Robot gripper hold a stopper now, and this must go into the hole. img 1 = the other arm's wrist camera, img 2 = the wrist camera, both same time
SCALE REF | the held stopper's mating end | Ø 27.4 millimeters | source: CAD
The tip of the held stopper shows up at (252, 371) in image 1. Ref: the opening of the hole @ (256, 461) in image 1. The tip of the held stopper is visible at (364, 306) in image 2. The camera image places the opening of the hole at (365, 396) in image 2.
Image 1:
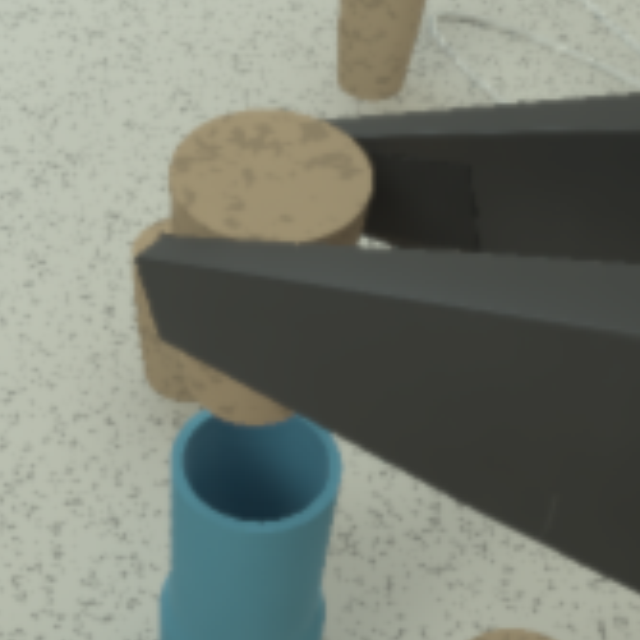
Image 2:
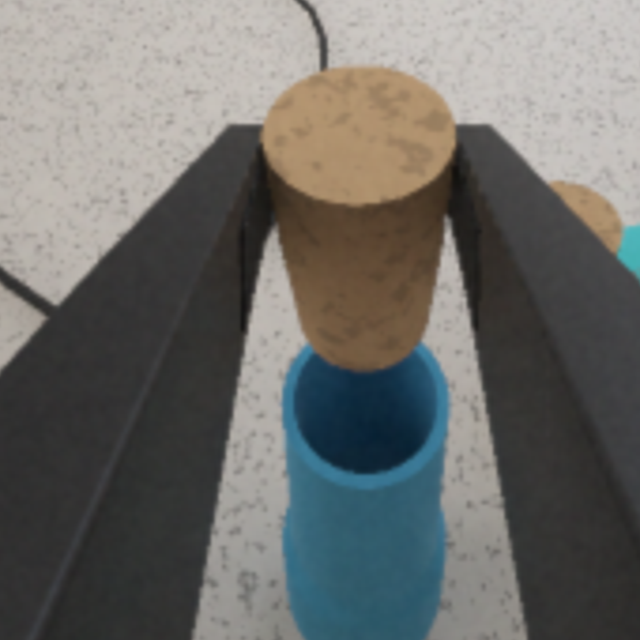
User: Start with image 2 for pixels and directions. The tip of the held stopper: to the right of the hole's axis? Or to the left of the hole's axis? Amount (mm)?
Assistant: Left, 0.4 mm
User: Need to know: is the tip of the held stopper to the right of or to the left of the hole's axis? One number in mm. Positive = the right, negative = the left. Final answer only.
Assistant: -0.4
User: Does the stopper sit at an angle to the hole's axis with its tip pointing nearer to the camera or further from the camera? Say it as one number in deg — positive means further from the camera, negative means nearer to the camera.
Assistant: 1
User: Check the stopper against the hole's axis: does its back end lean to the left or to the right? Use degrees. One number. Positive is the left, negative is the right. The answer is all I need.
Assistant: 1
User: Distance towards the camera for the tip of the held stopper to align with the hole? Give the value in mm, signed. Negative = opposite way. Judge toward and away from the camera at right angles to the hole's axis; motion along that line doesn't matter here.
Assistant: 2.3
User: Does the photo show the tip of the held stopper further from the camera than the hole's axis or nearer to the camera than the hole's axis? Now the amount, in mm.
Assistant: Further, 2.3 mm
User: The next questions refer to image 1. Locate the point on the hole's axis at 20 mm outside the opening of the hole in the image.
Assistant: (262, 390)
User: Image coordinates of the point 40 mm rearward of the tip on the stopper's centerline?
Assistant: (268, 191)
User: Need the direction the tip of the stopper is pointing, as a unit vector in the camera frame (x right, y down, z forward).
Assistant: [-0.01, 0.60, 0.80]
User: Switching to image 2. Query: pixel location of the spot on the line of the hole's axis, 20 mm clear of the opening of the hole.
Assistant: (366, 331)
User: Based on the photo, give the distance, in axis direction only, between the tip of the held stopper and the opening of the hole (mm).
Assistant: 23.6 mm
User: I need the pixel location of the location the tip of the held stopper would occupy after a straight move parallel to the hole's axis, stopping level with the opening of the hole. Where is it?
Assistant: (363, 384)
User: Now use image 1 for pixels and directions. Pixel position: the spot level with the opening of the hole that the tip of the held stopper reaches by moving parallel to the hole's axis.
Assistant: (245, 456)
